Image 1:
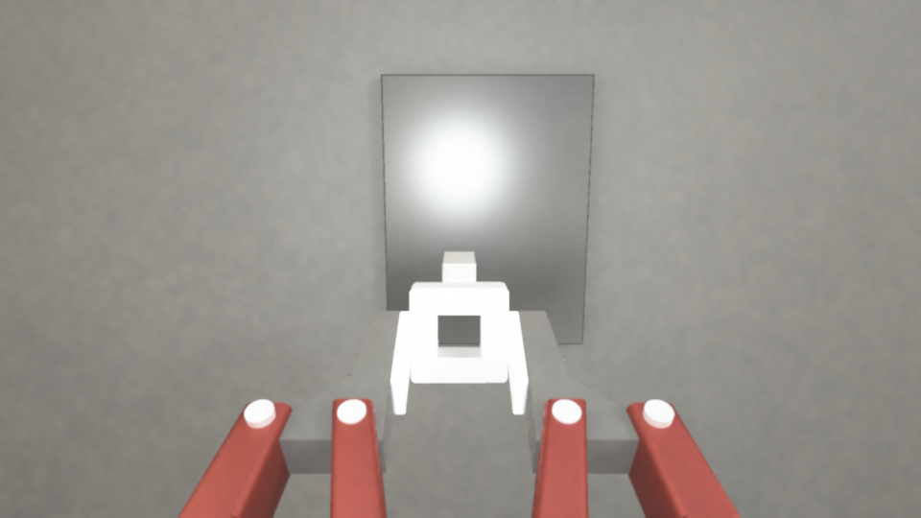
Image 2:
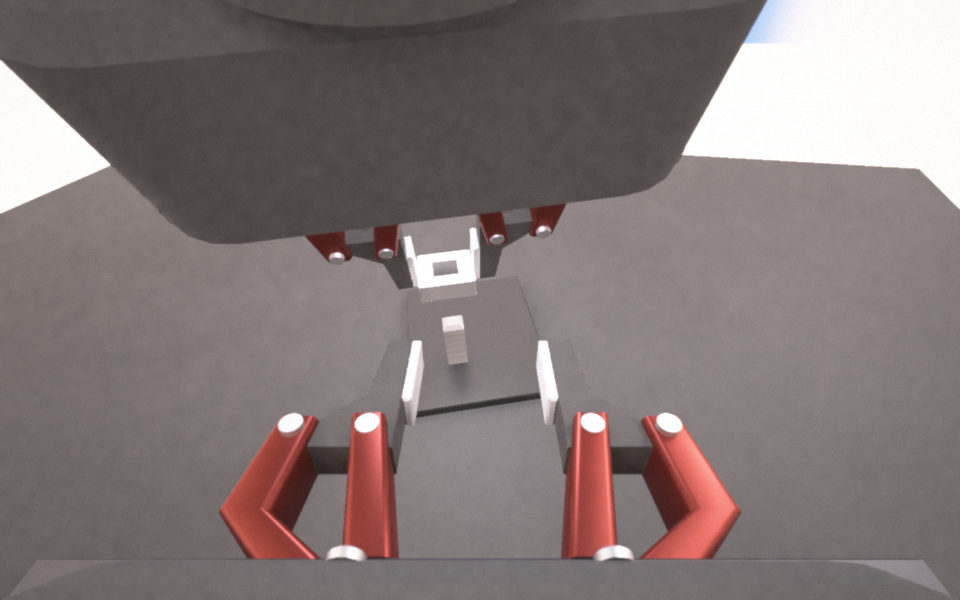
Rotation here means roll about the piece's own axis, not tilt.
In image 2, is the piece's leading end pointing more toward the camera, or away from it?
away

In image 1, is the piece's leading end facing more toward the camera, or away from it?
away
